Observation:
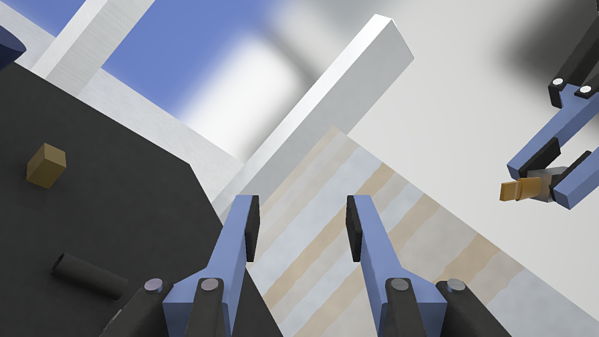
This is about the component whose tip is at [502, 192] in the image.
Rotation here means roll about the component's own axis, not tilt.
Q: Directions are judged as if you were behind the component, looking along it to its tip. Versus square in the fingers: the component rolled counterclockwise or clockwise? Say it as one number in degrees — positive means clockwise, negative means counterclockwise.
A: 17

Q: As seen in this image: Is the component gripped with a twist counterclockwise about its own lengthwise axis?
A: yes

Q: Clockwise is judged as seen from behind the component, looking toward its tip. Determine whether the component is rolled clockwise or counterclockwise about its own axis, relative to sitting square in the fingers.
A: clockwise
